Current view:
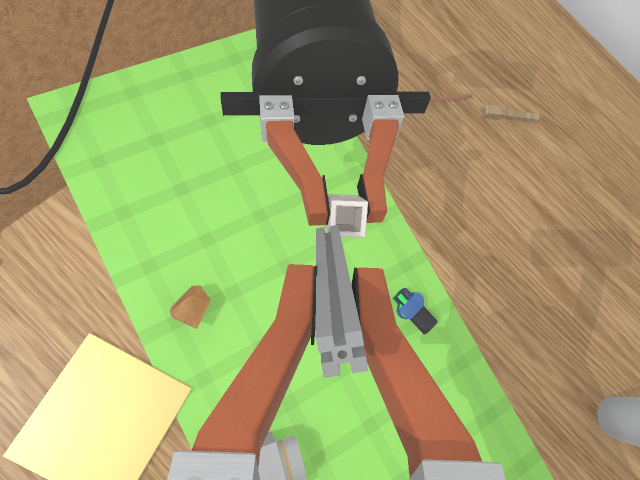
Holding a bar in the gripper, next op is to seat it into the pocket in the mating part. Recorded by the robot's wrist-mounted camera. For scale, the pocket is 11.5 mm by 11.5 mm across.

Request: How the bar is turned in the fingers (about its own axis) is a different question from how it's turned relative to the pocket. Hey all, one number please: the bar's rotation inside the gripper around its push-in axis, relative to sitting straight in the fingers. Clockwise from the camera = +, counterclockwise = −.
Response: -13°
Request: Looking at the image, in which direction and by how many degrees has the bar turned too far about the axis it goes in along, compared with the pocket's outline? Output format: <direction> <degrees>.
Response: counterclockwise 13
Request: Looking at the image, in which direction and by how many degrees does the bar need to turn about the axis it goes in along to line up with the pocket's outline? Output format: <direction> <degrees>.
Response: clockwise 13
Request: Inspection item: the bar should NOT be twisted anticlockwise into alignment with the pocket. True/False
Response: True
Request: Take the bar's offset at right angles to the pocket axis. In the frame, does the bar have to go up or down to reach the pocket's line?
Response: It has to go up in the frame.
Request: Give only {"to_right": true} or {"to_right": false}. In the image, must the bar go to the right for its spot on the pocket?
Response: {"to_right": true}
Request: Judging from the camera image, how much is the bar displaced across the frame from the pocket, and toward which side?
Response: 9.2 mm toward the left
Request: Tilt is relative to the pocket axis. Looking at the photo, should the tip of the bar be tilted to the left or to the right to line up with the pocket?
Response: To the left.
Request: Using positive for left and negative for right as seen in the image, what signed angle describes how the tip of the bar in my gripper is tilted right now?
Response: -4°
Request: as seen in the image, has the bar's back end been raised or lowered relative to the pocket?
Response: it's been lowered.
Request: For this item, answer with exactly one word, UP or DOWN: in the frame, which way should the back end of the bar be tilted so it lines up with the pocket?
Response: UP
